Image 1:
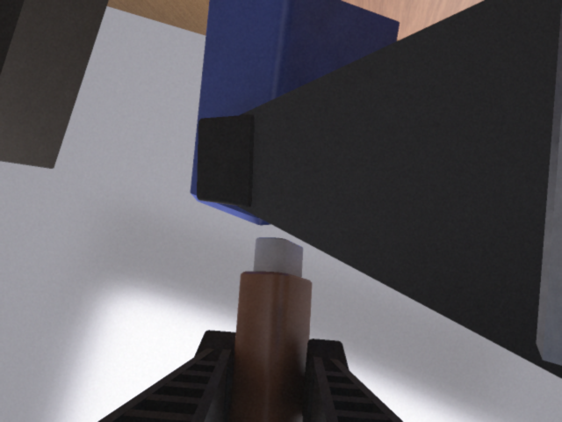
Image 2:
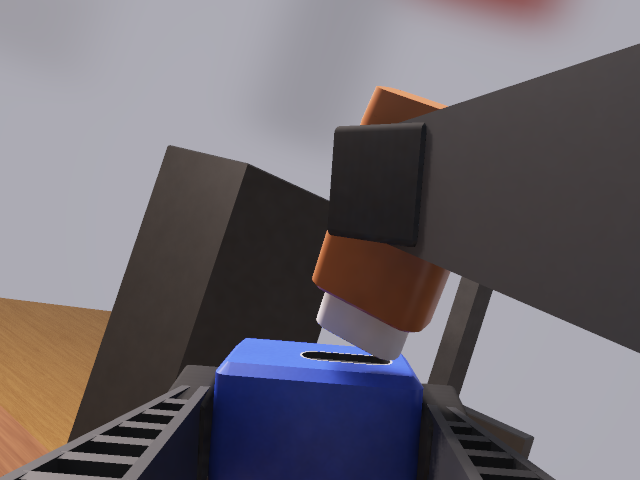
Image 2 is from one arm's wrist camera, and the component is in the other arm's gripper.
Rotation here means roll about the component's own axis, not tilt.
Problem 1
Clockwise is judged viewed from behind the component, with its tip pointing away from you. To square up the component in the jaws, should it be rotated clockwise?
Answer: yes
